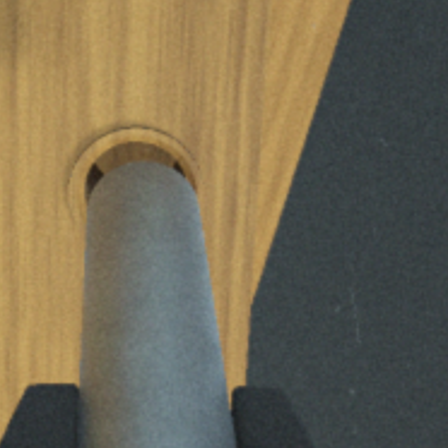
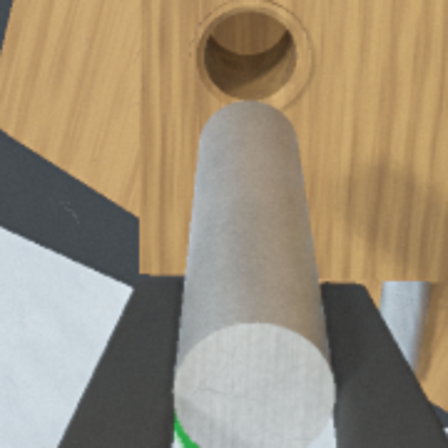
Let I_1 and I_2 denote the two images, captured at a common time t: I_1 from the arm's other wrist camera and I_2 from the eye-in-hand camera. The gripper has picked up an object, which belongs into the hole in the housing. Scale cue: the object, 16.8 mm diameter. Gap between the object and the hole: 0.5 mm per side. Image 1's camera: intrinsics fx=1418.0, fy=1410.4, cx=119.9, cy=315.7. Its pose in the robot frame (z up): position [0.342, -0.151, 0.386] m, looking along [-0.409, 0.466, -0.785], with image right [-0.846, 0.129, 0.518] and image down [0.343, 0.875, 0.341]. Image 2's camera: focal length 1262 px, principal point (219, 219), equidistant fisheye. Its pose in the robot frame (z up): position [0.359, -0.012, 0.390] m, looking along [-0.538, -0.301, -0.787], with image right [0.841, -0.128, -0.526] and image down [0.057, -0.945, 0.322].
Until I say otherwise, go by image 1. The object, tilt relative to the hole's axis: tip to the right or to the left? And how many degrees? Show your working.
Tip at (143, 214)
50 mm back along its center line: (151, 370)
If it were straight, that would be at (147, 349)
The difference has a component of 3.7 px to the right
At about 8.57 px/mm, that's 3.7 / 8.57 = 0.4 mm
Its tail end leans asin(0.4 / 50) = 0° that way
So: 0°

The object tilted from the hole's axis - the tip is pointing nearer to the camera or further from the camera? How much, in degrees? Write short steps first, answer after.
Tip at (143, 214)
50 mm back along its center line: (151, 370)
If it were straight, that would be at (147, 349)
The difference has a component of 21.1 px further from the camera
At about 7.78 px/mm, that's 21.1 / 7.78 = 2.7 mm
Its tail end leans asin(2.7 / 50) = 3° that way, so its tip points nearer to the camera
So: 3° nearer

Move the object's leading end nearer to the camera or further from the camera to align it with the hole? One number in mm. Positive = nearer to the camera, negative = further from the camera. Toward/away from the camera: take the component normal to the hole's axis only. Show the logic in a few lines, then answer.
Image 1: tip at (143, 214), hole at (136, 193)
Image 2: tip at (248, 148), hole at (250, 58)
Let g be the gap along the axis, d the offset away from image 1's camera, and s the offset to the right in image 1
s ≈ 1.0 mm
In image 1 it looks 3.1 mm out along the axis: 0.3 g + 0.95 d - 0.01 s = 3.1
In image 2 it looks 15.1 mm out along the axis: 0.28 g - 0.96 d - 0.04 s = 15.1
Solving: g = 31.4 mm, d = -6.6 mm
So: -6.6

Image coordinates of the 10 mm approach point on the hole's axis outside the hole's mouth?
(136, 212)

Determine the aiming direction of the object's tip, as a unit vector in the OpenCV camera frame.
[-0.01, -0.43, 0.90]

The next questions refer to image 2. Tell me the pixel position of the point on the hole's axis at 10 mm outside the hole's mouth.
(251, 73)

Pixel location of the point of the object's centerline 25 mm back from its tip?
(249, 197)

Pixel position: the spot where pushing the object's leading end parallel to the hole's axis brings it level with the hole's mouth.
(245, 92)

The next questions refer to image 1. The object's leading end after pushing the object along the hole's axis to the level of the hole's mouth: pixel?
(141, 155)
